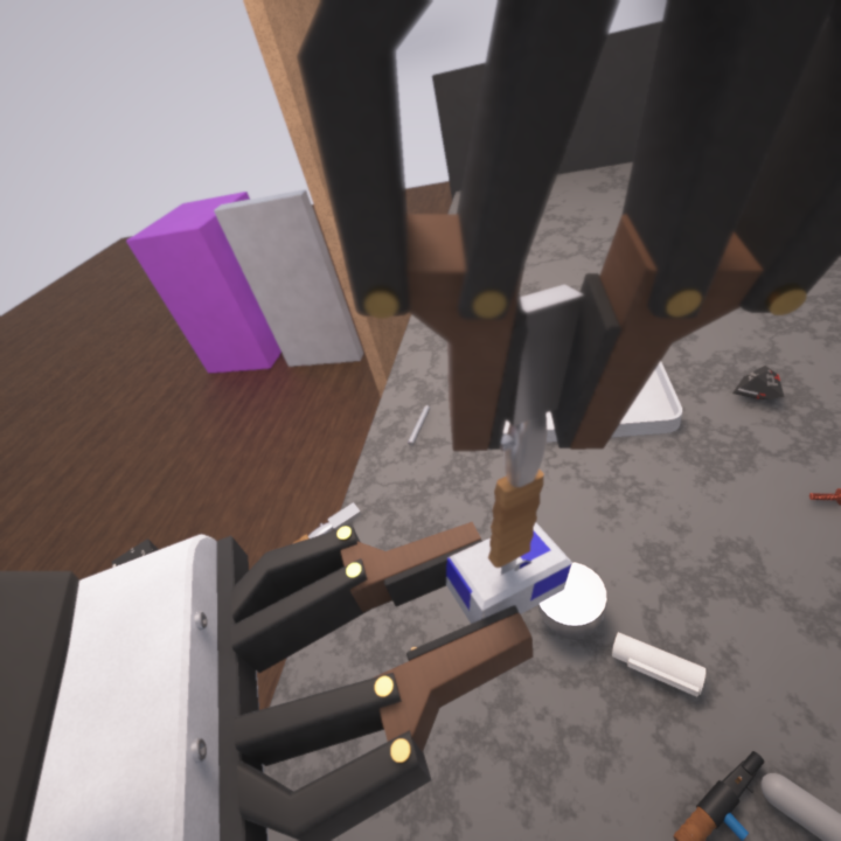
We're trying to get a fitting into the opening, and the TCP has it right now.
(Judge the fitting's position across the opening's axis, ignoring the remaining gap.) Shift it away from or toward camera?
Away

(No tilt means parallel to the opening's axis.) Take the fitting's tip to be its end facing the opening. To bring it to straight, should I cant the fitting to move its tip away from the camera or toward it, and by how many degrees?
Tip toward the camera, 2°

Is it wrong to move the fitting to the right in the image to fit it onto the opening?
No
